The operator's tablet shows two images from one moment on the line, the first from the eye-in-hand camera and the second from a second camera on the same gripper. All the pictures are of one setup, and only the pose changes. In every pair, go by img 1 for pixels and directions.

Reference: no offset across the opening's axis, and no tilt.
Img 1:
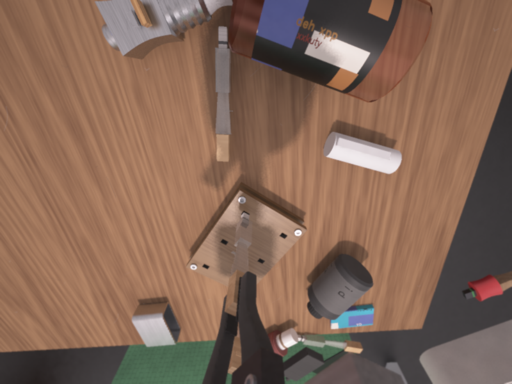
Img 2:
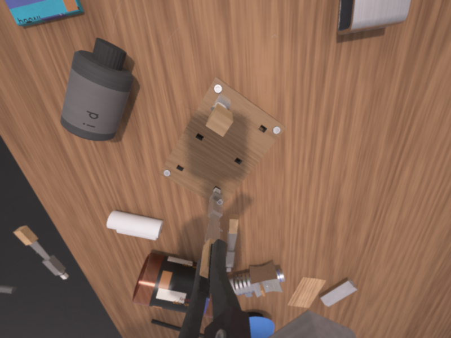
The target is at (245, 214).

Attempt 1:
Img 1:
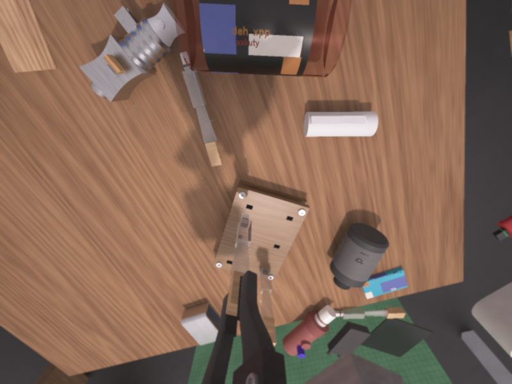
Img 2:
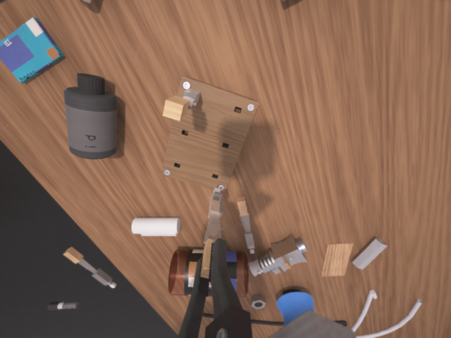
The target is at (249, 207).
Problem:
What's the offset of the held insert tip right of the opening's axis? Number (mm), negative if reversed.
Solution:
-3
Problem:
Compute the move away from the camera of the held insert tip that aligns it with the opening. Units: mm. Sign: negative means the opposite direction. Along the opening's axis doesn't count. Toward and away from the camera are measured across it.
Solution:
3
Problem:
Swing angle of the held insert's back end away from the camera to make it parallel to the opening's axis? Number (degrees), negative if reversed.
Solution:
0
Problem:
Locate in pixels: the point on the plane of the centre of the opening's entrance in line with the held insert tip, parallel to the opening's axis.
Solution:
(246, 203)
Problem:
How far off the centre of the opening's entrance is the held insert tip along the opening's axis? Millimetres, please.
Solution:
19 mm

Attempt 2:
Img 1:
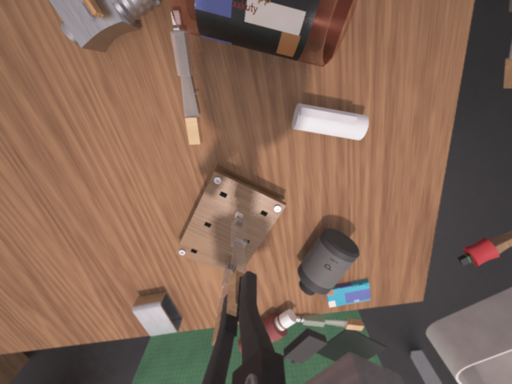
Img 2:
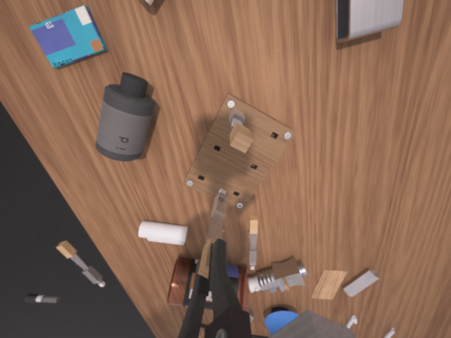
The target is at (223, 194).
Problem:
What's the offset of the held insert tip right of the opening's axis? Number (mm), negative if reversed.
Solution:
15
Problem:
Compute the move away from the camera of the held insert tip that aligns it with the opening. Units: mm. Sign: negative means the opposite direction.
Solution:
-8
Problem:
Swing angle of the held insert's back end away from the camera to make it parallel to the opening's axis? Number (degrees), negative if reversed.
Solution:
0
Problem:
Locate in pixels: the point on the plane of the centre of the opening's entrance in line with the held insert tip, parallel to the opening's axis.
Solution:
(240, 206)
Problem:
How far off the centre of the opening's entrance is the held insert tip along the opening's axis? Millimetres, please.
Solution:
12 mm

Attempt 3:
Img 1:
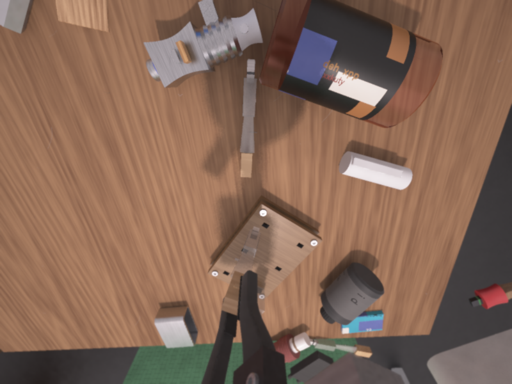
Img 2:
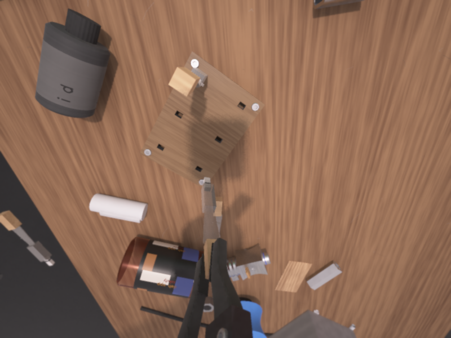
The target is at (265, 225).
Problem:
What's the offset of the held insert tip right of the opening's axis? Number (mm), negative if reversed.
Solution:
-8
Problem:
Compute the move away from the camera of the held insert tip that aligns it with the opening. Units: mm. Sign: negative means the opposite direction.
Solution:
4
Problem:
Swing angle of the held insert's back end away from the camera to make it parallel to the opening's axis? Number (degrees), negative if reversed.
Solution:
9
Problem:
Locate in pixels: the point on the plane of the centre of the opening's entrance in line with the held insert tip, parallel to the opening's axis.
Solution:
(256, 221)
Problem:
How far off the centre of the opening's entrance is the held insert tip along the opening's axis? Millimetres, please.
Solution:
11 mm

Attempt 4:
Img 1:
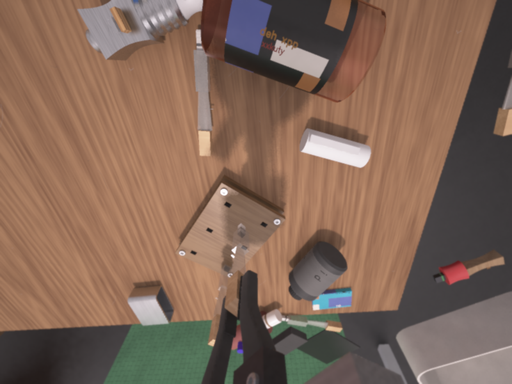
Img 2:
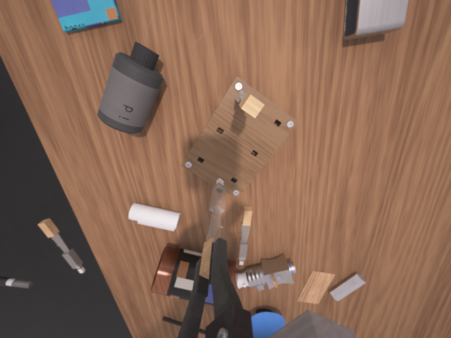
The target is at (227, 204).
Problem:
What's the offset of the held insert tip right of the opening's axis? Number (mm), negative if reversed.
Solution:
14
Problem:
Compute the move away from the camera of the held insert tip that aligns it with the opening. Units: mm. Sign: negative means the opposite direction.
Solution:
-7
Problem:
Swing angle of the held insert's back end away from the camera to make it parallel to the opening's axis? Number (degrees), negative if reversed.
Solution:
11
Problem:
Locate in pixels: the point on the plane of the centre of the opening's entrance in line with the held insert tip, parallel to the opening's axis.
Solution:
(243, 213)
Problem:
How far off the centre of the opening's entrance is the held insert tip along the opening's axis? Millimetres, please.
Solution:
18 mm
